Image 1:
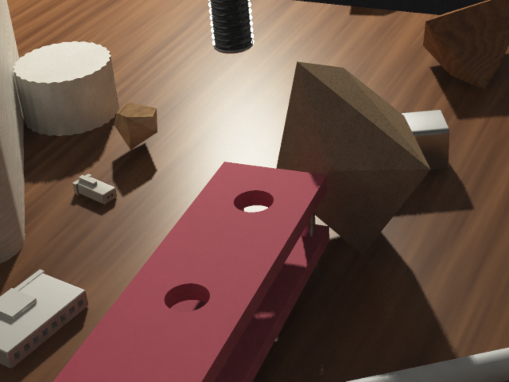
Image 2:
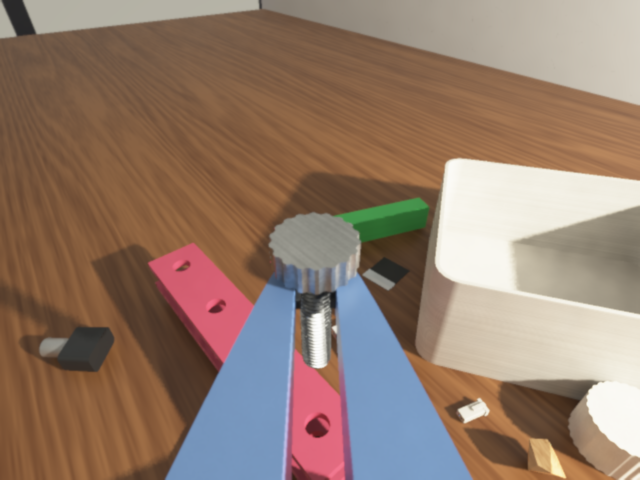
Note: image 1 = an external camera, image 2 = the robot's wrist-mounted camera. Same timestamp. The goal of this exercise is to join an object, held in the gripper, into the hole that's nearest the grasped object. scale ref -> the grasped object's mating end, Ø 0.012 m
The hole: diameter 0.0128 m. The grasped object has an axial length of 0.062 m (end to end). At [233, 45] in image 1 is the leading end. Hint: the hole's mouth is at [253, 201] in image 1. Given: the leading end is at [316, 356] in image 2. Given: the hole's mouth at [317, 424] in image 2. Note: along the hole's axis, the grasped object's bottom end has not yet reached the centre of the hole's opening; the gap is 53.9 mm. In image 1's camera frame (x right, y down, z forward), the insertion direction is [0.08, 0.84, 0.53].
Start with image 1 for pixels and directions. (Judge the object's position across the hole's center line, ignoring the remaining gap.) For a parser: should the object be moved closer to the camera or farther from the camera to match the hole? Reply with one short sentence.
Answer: It should be moved farther from the camera.
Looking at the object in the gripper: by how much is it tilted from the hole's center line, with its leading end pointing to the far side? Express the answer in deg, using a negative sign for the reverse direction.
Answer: 0
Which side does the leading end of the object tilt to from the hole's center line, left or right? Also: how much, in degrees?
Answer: 0°
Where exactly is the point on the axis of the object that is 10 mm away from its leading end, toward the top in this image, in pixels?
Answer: [230, 13]
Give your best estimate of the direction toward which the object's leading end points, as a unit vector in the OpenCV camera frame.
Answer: [0.08, 0.84, 0.53]
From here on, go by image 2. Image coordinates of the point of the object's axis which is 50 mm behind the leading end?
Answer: [315, 267]
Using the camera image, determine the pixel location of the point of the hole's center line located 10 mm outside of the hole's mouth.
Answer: [317, 414]
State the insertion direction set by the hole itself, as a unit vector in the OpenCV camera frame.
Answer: [0.00, 0.78, 0.62]
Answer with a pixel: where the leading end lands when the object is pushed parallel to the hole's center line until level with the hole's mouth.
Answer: [317, 420]
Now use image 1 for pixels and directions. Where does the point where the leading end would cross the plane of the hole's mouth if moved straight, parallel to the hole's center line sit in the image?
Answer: [248, 203]
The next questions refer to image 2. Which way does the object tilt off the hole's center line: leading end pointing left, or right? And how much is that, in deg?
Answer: 0°
